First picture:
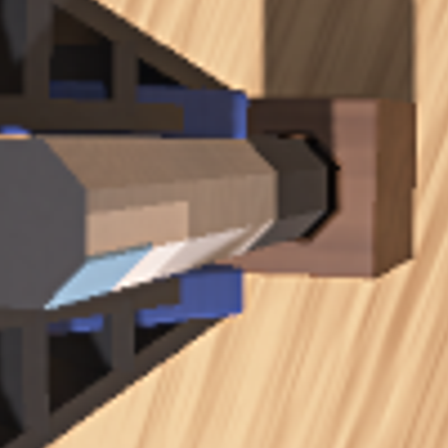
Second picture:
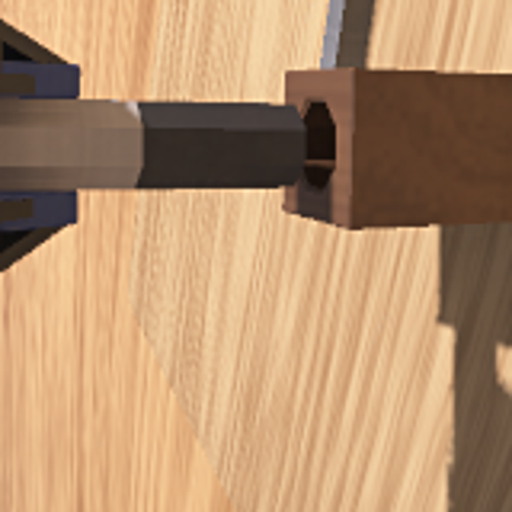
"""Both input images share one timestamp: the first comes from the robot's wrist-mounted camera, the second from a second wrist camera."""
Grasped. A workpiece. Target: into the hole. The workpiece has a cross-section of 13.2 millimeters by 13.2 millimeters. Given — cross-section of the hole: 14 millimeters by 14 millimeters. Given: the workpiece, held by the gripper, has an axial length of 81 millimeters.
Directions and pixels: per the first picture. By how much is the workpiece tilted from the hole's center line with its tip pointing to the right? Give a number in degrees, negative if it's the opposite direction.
0

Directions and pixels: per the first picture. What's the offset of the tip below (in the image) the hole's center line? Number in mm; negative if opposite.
0.0

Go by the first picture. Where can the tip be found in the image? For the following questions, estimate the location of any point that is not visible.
(279, 187)

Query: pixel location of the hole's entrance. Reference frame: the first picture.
(288, 186)

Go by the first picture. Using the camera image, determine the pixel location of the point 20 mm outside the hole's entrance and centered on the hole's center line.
(246, 191)

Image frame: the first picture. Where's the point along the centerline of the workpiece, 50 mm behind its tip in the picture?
(147, 204)

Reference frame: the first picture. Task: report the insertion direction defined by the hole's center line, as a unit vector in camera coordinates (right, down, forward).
[0.08, 0.00, 1.00]

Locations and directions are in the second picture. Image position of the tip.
(287, 145)

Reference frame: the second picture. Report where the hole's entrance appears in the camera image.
(314, 145)

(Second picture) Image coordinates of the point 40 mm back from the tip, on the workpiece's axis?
(38, 143)

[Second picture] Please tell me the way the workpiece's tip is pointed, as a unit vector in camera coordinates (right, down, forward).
[0.91, 0.02, 0.42]

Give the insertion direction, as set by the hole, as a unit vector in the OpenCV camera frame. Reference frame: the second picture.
[0.91, 0.02, 0.42]

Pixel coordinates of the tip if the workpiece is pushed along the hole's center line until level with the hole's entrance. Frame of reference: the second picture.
(314, 145)

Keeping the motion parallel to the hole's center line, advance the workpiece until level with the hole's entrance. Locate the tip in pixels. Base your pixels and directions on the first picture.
(288, 186)
